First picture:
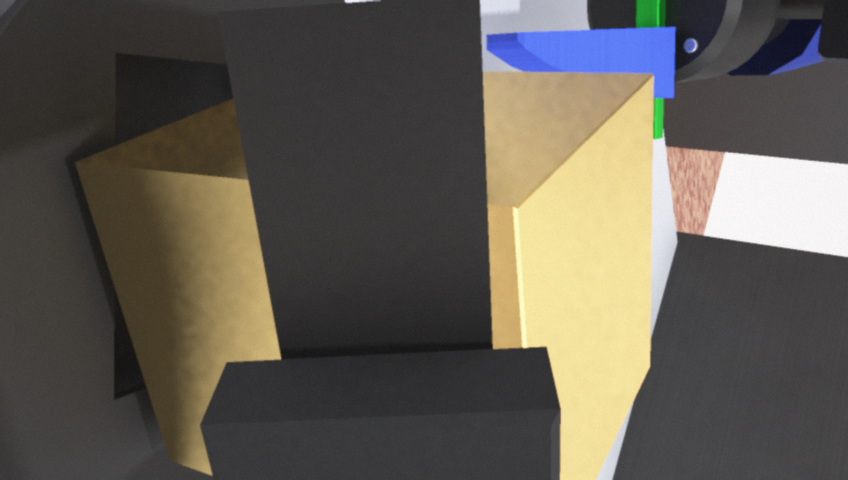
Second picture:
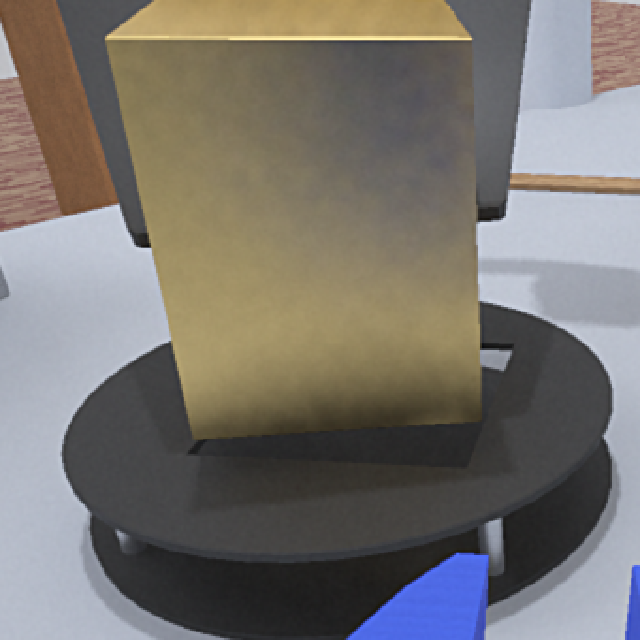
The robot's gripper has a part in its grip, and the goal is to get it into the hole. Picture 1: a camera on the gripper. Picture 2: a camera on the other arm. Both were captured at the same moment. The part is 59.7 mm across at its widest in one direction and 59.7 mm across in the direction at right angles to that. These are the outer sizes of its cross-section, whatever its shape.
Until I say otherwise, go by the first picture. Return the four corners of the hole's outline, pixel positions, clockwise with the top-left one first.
(115, 52), (331, 75), (318, 325), (113, 400)

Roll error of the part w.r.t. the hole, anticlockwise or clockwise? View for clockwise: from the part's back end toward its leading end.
anticlockwise

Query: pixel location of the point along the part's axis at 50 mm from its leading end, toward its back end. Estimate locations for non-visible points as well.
(460, 287)

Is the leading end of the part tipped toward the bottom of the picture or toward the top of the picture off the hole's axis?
down

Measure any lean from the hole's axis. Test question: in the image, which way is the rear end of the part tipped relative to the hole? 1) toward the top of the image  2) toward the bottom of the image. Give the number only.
1

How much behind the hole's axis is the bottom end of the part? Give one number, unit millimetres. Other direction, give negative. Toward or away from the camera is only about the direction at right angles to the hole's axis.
-1.5

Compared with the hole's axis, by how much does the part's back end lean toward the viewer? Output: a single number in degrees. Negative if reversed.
2

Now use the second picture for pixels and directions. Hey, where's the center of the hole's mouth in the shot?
(365, 393)

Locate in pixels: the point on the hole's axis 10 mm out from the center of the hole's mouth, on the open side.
(359, 354)

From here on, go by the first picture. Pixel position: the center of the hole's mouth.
(237, 216)

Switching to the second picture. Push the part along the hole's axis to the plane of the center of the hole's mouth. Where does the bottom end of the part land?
(344, 386)

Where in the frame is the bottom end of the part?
(341, 370)

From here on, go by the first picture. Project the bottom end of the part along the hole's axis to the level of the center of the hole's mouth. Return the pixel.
(225, 248)

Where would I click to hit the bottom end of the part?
(240, 251)

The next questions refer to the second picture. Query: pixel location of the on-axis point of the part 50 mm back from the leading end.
(316, 149)

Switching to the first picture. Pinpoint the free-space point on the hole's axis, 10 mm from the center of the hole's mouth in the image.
(274, 223)

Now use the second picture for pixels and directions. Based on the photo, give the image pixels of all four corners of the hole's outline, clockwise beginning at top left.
(287, 335), (514, 343), (467, 468), (185, 454)

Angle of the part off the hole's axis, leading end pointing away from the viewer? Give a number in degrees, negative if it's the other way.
0

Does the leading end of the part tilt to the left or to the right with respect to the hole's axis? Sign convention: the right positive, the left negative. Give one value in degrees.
-3

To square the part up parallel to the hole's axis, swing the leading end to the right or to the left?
right
